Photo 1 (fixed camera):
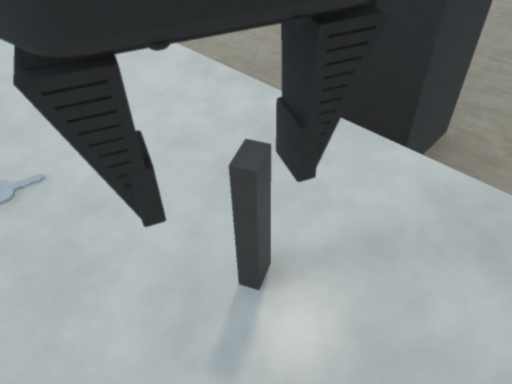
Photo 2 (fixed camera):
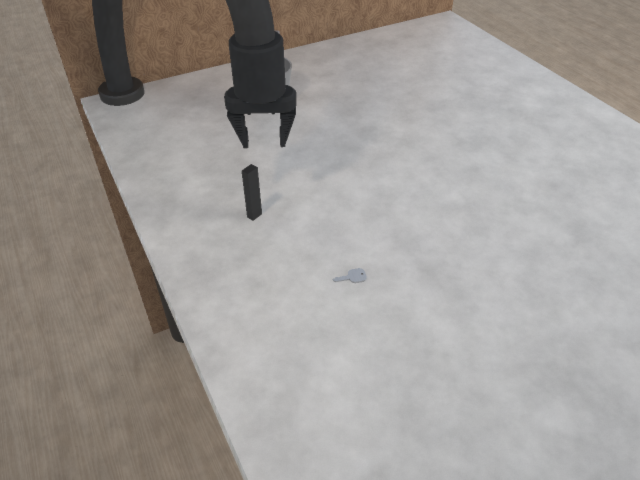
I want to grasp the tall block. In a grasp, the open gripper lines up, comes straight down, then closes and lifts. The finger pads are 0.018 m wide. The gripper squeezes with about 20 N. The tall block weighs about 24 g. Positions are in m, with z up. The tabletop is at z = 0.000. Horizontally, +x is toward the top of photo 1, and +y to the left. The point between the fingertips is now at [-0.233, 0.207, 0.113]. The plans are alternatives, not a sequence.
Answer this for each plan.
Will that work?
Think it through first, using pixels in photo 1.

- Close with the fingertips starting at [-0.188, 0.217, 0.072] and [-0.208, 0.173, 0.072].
Open fingertips: [215, 182] and [305, 209]
Their height above the table: 0.072 m
Way in: clear.
The fingers overlap it by 0.022 m from their tips.
Width at the pads: 0.015 m
Once gripped, the pads press on it head-on.
Weight: about 24 g
Center of mass: [253, 222], 0.005 m horizontally from the middle of where it's gripped
The pads can hold that.
Answer: Yes.

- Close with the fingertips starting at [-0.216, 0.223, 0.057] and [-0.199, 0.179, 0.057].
Open fingertips: [200, 246] and [290, 217]
Their height above the table: 0.057 m
Way in: clear.
The fingers overlap it by 0.037 m from their tips.
They meet a corner or a slope.
That's too steep for friction to hold.
Answer: No.

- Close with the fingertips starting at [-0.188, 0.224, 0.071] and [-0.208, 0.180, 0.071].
Open fingertips: [202, 184] and [290, 212]
Their height above the table: 0.071 m
Way in: clear.
The fingers overlap it by 0.023 m from their tips.
Width at the pads: 0.013 m
Once gripped, the pads press on it head-on.
Weight: about 24 g
Center of mass: [253, 222], 0.006 m horizontally from the middle of where it's gripped
The pads can hold that.
Answer: Yes.

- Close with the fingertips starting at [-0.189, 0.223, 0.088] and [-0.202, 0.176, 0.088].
Open fingertips: [200, 160] and [298, 176]
Their height above the table: 0.088 m
Way in: clear.
The fingers overlap it by 0.006 m from their tips.
Width at the pads: 0.013 m
Once gripped, the pads press on it head-on.
Weight: about 24 g
Center of mass: [253, 222], 0.004 m horizontally from the middle of where it's gripped
The pads can hold that.
Answer: Yes.

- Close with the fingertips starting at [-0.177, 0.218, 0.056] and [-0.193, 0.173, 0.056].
Open fingertips: [217, 191] and [302, 211]
Their height above the table: 0.056 m
Way in: clear.
The fingers overlap it by 0.038 m from their tips.
Width at the pads: 0.012 m
Once gripped, the pads press on it head-on.
Weight: about 24 g
Center of mass: [253, 222], 0.007 m horizontally from the middle of where it's gripped
The pads can hold that.
Answer: Yes.

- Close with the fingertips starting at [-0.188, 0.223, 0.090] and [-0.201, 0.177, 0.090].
Open fingertips: [199, 156] and [298, 172]
Their height above the table: 0.090 m
Way in: clear.
The fingers overlap it by 0.004 m from their tips.
Width at the pads: 0.013 m
Once gripped, the pads press on it head-on.
Weight: about 24 g
Center of mass: [253, 222], 0.003 m horizontally from the middle of where it's gripped
The pads can hold that.
Answer: Yes.

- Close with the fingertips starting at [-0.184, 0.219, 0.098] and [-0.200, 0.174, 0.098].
Open fingertips: [206, 136] and [305, 156]
Their height above the table: 0.098 m
Way in: clear.
Between the pads: nothing. They close 0.004 m short of it.
Answer: No.

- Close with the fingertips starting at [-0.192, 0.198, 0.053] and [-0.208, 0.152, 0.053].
Open fingertips: [254, 214] and [344, 236]
Their height above the table: 0.053 m
Way in: a finger hits the tall block at [257, 142].
Answer: No.
